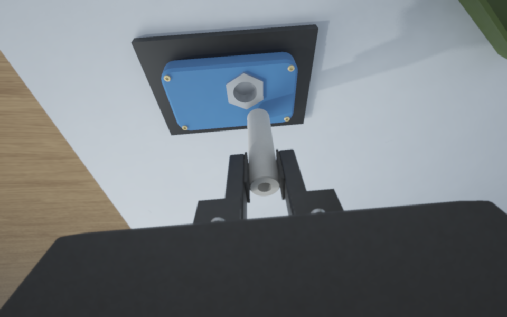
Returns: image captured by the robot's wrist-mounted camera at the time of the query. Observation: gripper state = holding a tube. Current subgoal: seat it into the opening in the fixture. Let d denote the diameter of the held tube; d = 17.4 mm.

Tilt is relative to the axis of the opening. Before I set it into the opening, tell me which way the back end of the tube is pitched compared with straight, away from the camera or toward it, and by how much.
Toward the camera by 6°

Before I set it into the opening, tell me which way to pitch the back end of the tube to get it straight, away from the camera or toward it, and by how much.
Away from the camera by 6°

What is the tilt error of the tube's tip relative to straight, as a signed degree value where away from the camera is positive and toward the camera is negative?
+6°

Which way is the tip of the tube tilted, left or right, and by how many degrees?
Right, 2 degrees

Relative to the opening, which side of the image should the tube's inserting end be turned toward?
Left

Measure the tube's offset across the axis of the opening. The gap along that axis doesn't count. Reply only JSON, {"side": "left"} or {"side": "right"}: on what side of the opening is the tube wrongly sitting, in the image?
{"side": "right"}

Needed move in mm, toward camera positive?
20.9 mm
